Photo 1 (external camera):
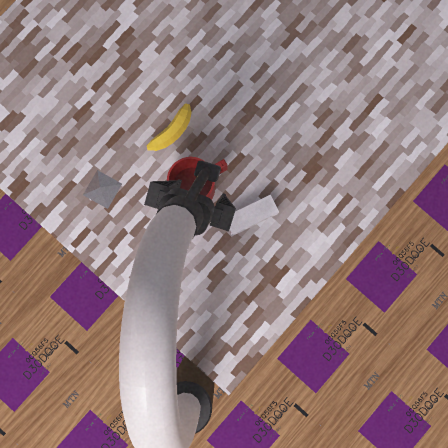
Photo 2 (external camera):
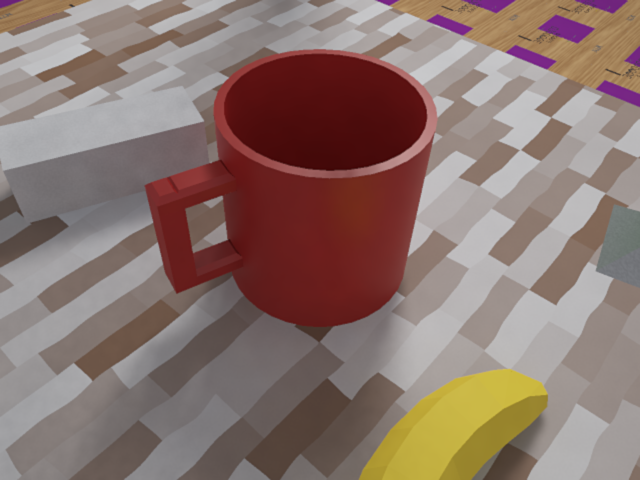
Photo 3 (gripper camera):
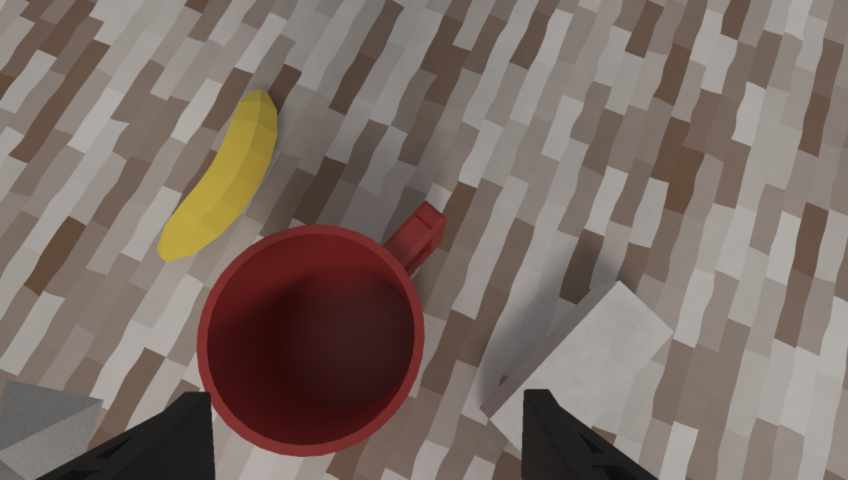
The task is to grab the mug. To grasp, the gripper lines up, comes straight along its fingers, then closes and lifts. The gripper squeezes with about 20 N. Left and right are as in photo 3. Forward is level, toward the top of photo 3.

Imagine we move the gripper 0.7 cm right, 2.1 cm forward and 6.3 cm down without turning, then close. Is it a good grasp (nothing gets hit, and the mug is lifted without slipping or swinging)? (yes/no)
yes

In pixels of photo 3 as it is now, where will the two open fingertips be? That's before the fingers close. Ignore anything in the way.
(318, 337) and (496, 336)

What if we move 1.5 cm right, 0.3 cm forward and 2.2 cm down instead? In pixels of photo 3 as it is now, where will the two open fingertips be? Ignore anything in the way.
(309, 404) and (556, 402)

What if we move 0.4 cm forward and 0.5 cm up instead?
(205, 419) and (526, 417)

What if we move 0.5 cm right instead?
(240, 436) and (546, 433)

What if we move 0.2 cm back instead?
(213, 447) and (522, 444)

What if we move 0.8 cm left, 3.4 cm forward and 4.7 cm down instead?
(266, 298) and (460, 298)
